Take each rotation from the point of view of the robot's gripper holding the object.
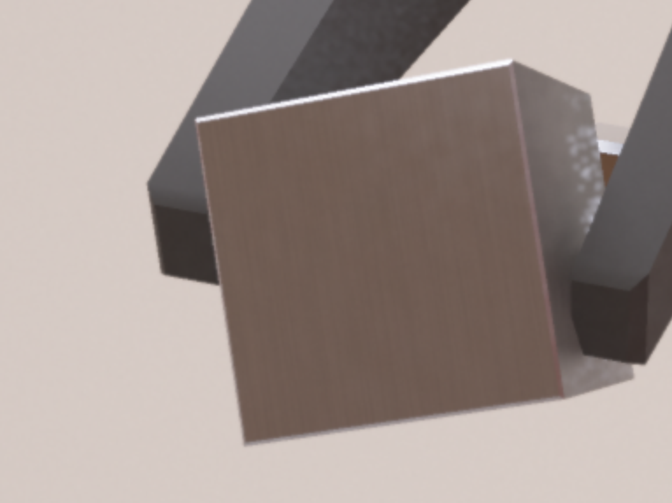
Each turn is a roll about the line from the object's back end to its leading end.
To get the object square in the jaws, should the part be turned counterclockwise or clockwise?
Counterclockwise
